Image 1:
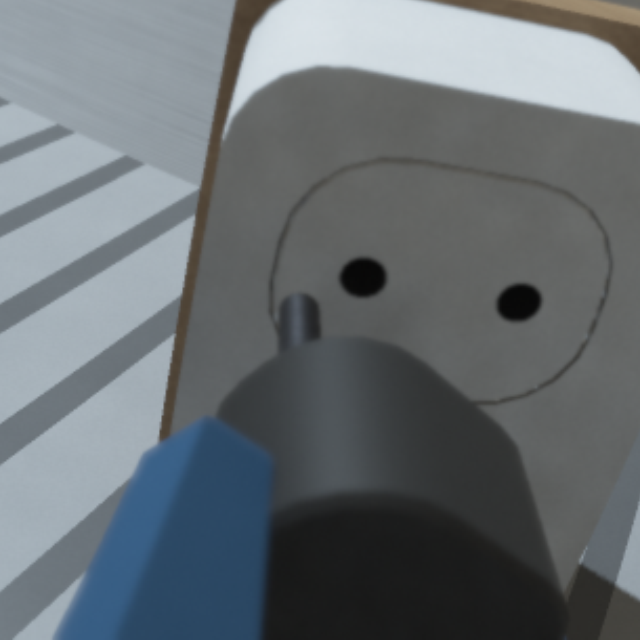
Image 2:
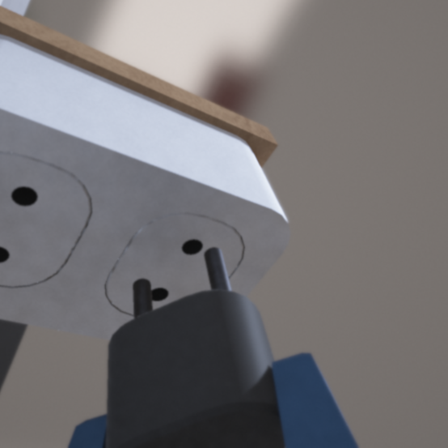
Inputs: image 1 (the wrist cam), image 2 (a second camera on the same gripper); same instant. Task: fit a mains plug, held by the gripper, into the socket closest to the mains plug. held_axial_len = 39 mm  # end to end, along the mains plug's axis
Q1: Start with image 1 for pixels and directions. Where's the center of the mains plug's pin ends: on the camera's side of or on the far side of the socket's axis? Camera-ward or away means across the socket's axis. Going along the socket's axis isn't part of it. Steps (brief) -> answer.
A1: Image 1: tip at (358, 358), socket at (442, 291)
Image 2: tip at (176, 267), socket at (175, 271)
Let g be the gap along the axis, d the offset away from image 1's camera, and s the offset to the right in image 1
s ≈ -10.4 mm
In image 1 it looks 5.7 mm out along the axis: 0.53 g + 0.85 d + 0.07 s = 5.7
In image 2 it looks -0.8 mm out along the axis: 0.75 g - 0.18 d + 0.64 s = -0.8
Solving: g = 8.4 mm, d = 2.3 mm
Answer: Far side
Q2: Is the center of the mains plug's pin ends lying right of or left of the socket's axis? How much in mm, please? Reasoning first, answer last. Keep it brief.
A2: Tip at (358, 358), socket at (442, 291)
Gap along the axis ≈ 8.4 mm
Pushed straight in, it lands at (356, 318)
Its miss has a component of 88.2 px left
Scale that way ≈ 8.5 px/mm
Offset = 88.2 / 8.5 = 10.4 mm
Answer: 10.4 mm left
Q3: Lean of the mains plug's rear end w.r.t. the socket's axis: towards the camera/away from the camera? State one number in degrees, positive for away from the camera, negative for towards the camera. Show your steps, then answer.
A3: If it were straight, the mains plug would be seen about 35° from end-on
It's seen about 36° from end-on
Its rear end leans 36 - 35 = 1° away from the camera, so its tip points towards the camera
Answer: 1
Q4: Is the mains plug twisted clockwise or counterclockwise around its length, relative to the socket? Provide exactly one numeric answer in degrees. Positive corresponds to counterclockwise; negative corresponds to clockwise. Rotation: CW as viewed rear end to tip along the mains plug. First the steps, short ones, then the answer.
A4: Across its tip, its midline runs from (345, 368) to (372, 347)
Matched to the socket, that would run from (354, 372) to (362, 343)
So it's rolled about 35° clockwise
Answer: -35
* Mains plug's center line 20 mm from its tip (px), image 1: (372, 476)
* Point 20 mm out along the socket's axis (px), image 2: (185, 338)
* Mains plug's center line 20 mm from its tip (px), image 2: (187, 345)
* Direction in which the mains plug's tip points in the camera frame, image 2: [-0.15, -0.54, 0.83]
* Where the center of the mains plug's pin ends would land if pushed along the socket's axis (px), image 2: (172, 242)
